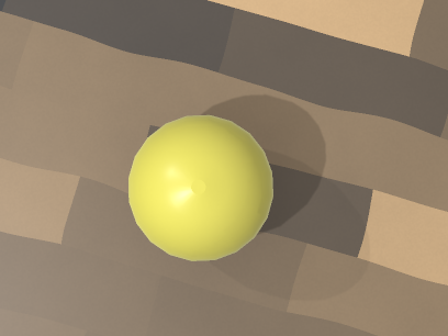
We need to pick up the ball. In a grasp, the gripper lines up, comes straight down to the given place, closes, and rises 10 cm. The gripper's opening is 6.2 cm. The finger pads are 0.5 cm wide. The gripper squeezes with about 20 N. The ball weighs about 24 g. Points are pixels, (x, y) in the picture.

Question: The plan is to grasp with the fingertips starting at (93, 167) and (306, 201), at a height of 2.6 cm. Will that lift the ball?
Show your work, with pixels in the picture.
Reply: Way in: clear.
The fingers overlap it by 1.7 cm from their tips.
Width at the pads: 4.0 cm
Once gripped, the pads press on it about 10° from head-on.
Weight: about 24 g
Center of mass: (200, 187), 0.1 cm horizontally from the middle of where it's gripped
The pads can hold that.
Answer: Yes
